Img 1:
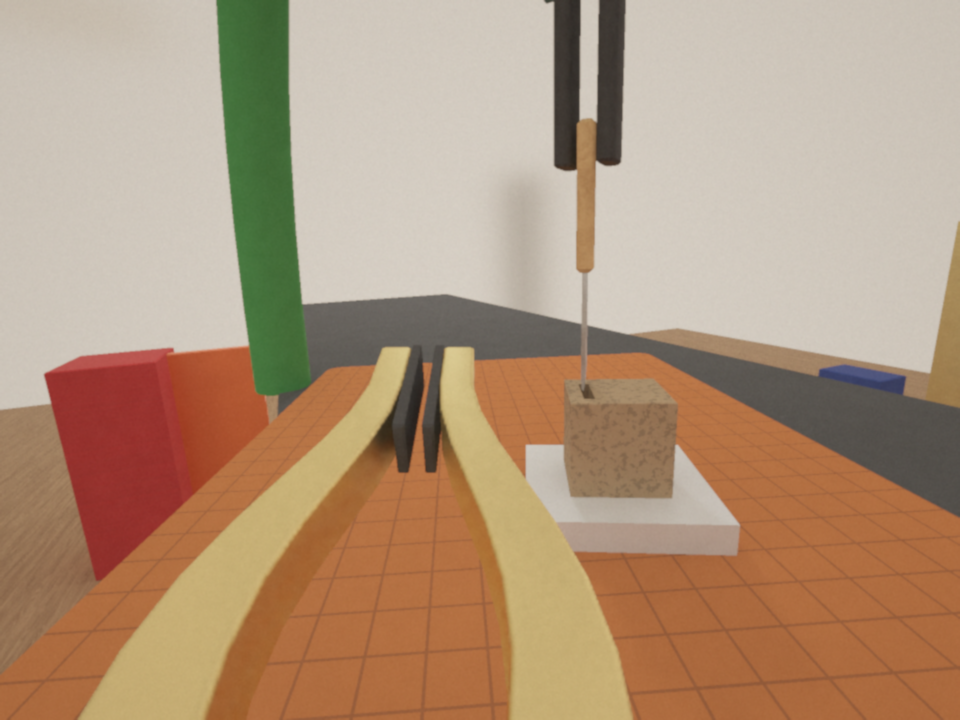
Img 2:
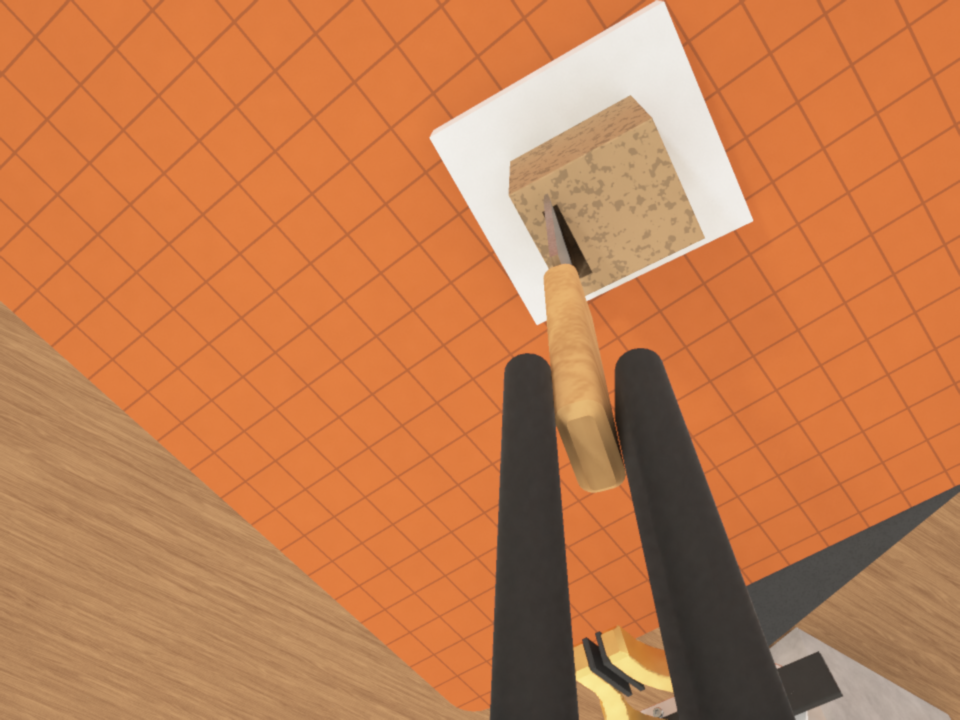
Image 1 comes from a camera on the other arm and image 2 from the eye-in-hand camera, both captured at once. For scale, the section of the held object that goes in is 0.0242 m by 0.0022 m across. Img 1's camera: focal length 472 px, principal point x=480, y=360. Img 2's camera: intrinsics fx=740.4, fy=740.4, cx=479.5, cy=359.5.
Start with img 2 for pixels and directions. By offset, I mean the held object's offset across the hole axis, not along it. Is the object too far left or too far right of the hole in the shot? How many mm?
Left, 3 mm
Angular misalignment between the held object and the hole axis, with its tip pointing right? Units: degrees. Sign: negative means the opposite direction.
0
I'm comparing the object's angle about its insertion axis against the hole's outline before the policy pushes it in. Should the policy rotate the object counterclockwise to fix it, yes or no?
Yes.
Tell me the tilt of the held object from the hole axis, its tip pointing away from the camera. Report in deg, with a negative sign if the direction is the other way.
0
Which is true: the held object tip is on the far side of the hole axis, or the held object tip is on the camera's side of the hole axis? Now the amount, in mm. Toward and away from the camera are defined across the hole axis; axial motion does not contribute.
7 mm to the camera's side
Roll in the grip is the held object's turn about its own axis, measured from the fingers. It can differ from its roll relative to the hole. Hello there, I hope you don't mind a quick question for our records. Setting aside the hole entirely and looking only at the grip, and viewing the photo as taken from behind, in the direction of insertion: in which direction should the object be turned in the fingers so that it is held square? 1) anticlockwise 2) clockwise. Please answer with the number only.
2
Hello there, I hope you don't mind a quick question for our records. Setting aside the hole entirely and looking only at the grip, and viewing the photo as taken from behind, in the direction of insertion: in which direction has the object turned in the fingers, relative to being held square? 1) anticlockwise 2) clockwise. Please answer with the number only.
1
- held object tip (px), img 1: x=583, y=384
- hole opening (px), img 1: x=586, y=391
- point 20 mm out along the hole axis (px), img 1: x=586, y=355
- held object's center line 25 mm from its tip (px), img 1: x=584, y=340
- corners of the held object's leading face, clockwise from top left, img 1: x=583, y=378, x=585, y=378, x=583, y=390, x=581, y=390
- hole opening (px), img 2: x=567, y=242
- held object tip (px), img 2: x=557, y=227
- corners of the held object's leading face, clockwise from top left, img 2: x=544, y=194, x=547, y=193, x=569, y=258, x=565, y=259
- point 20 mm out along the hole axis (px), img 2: x=571, y=262
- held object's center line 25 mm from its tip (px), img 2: x=560, y=251
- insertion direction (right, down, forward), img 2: [0.05, -0.46, 0.89]
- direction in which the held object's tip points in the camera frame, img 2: [0.05, -0.46, 0.89]
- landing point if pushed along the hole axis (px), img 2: x=556, y=225
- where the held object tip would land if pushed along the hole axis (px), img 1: x=583, y=387
